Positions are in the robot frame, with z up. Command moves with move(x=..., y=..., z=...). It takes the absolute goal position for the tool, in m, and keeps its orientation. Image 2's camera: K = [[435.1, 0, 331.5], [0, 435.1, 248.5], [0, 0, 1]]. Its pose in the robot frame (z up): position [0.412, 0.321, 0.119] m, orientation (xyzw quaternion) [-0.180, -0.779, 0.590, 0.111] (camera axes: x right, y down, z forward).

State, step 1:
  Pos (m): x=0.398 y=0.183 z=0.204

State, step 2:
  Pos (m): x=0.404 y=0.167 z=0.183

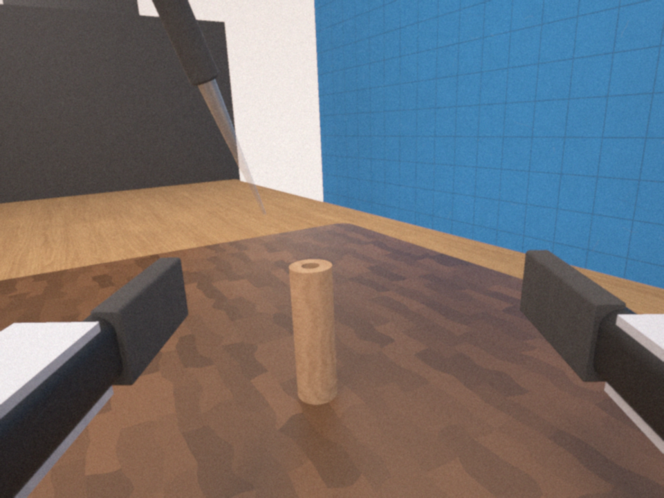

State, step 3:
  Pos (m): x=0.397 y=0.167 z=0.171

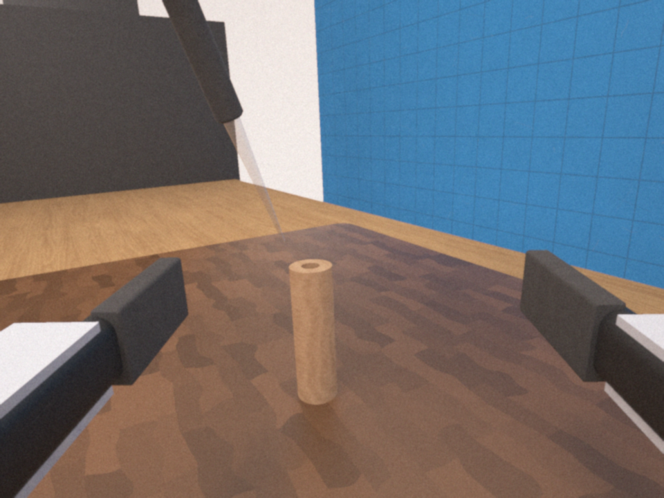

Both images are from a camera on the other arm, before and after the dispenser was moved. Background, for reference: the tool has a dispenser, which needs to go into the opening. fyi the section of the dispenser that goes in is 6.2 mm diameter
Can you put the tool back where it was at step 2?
move(x=0.404, y=0.167, z=0.183)
